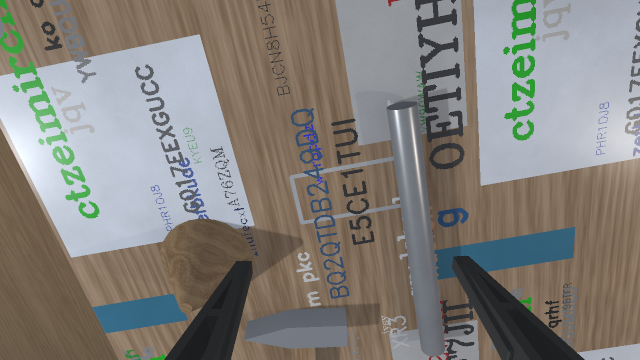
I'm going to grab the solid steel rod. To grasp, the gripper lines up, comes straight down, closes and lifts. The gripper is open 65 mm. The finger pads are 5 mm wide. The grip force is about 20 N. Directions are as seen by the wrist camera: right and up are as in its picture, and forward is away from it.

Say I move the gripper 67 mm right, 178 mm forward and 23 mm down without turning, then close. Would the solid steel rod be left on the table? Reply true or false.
false
